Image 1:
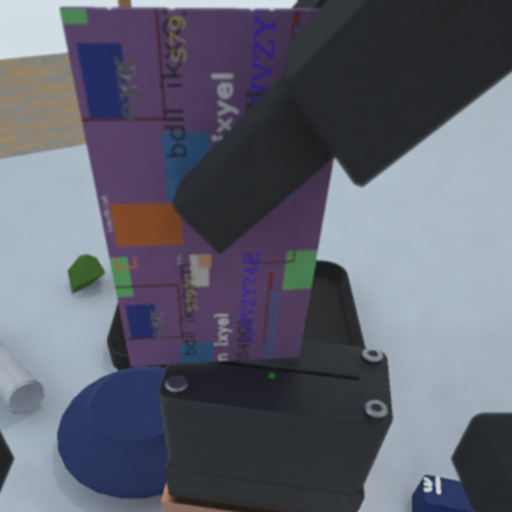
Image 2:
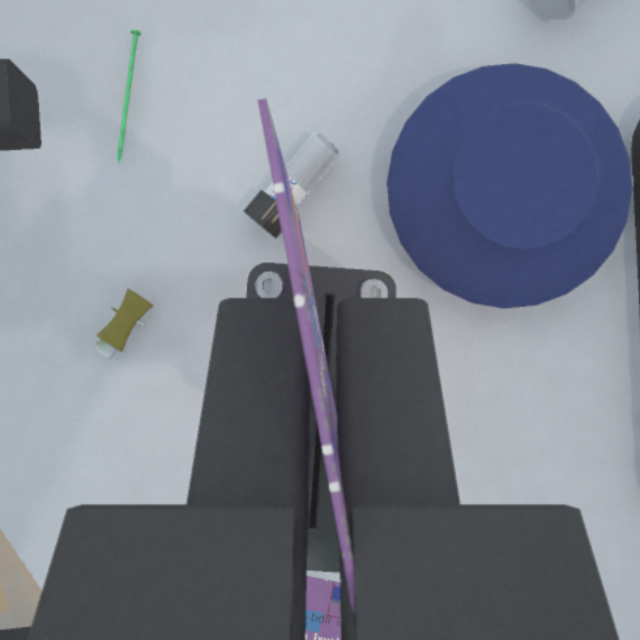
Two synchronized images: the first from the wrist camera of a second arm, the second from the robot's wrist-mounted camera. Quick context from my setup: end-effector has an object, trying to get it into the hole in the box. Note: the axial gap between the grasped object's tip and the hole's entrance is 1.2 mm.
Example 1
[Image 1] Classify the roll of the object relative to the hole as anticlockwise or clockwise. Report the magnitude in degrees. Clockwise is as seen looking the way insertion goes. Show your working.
Across its tip, its midline runs from [135, 365] to [294, 356]
Matched to the hole, that would run from [138, 351] to [295, 370]
So it's rolled about 15° anticlockwise
=> Anticlockwise, 15°
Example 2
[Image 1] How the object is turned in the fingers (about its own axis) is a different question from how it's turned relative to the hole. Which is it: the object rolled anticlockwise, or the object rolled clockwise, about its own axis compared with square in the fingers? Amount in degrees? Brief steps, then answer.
Across its tip, its midline runs from [135, 365] to [294, 356]
Square in the fingers, that would run from [137, 355] to [295, 366]
So it's rolled about 11° anticlockwise
=> Anticlockwise, 11°
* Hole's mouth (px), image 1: [273, 367]
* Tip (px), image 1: [216, 361]
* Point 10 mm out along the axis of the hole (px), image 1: [275, 343]
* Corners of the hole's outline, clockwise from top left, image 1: [192, 355], [355, 375], [355, 378], [191, 359]
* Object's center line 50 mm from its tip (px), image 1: [215, 207]
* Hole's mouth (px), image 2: [320, 412]
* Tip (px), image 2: [319, 333]
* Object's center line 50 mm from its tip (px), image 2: [317, 349]
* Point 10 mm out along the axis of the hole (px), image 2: [320, 420]
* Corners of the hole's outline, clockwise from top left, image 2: [326, 298], [332, 299], [315, 525], [309, 525]
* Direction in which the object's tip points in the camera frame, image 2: [0.00, -0.01, 1.00]
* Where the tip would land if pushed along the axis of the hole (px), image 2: [319, 333]
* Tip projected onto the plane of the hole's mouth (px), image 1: [216, 363]
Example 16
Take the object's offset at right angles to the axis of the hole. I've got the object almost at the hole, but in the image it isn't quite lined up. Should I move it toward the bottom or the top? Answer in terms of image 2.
bottom
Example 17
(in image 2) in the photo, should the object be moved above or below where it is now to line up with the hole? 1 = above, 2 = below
2
